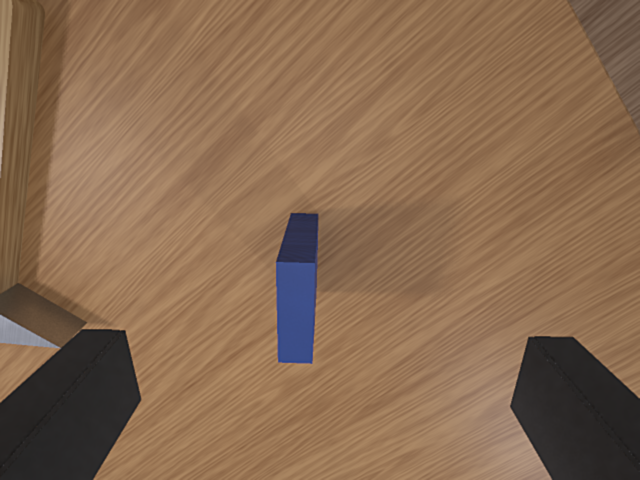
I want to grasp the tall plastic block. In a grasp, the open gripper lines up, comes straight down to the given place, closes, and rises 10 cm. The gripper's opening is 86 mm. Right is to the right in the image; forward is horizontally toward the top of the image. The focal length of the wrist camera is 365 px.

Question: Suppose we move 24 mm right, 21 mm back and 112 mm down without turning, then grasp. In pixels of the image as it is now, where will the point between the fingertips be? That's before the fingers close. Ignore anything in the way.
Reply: [370, 252]

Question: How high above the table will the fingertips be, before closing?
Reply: 49 mm

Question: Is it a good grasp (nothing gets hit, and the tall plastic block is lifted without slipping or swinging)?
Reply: No
